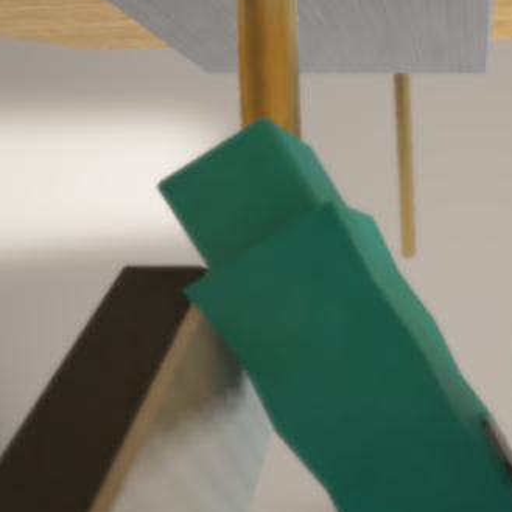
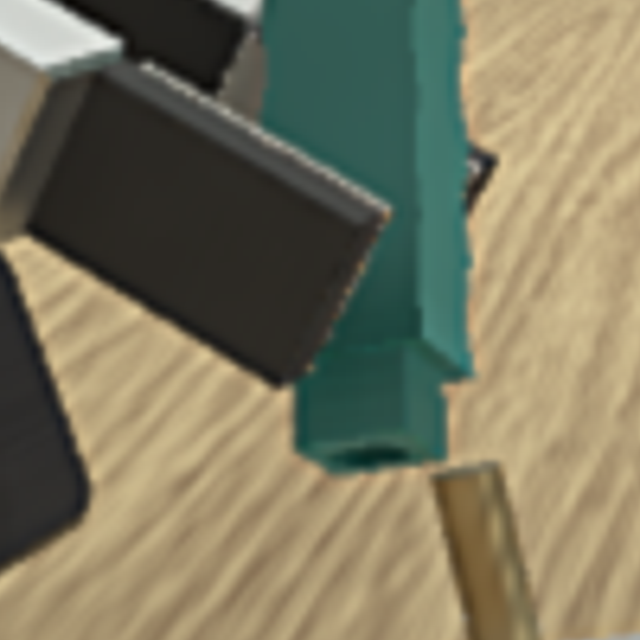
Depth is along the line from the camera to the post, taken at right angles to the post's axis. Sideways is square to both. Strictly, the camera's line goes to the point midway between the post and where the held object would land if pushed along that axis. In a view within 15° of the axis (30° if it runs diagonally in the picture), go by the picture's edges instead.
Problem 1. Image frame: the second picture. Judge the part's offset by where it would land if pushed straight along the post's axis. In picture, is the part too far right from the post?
No
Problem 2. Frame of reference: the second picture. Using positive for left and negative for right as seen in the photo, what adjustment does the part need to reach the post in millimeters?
-8.8 mm
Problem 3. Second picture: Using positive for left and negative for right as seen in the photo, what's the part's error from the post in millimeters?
+8.8 mm
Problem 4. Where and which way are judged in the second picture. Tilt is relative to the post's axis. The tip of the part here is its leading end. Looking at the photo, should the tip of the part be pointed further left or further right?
It should be pointed further right.
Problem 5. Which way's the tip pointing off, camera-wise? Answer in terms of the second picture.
Toward the camera.
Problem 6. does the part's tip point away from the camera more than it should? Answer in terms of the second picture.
no
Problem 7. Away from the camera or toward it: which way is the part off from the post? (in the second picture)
away
